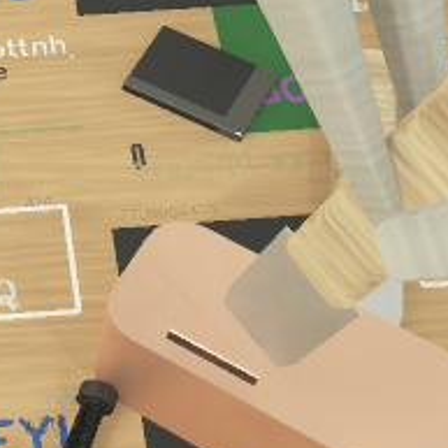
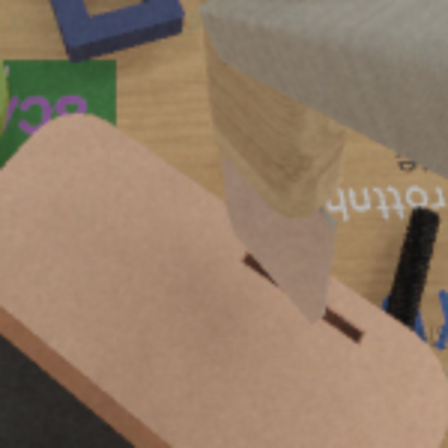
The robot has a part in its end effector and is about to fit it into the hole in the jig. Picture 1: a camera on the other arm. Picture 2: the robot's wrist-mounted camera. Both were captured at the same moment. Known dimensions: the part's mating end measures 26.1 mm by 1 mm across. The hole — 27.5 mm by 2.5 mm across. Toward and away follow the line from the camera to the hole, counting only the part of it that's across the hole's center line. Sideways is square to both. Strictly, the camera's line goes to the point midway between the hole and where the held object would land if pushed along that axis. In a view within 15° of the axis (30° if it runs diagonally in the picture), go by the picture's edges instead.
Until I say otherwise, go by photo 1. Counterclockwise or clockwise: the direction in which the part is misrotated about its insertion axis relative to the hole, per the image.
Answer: clockwise

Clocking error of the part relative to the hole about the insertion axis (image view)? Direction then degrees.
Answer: CW 19 deg

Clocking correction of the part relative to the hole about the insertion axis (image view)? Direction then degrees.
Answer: CCW 19 deg

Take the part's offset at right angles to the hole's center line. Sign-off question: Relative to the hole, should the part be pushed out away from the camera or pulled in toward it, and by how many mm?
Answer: In toward the camera, 3.9 mm

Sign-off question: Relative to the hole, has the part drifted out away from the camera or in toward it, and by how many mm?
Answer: Out away from the camera, 3.9 mm

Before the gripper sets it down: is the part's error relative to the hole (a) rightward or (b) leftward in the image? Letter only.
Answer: a

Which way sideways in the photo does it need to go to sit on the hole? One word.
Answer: left

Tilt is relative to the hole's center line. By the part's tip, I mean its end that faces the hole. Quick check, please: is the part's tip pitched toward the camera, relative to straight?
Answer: No

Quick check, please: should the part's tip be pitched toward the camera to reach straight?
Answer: Yes

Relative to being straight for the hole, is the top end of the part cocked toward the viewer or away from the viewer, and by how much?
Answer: Toward the viewer, 2°

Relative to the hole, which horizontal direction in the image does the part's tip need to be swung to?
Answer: Right

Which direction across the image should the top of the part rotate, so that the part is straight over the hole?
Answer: Left

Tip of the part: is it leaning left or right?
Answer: Left.
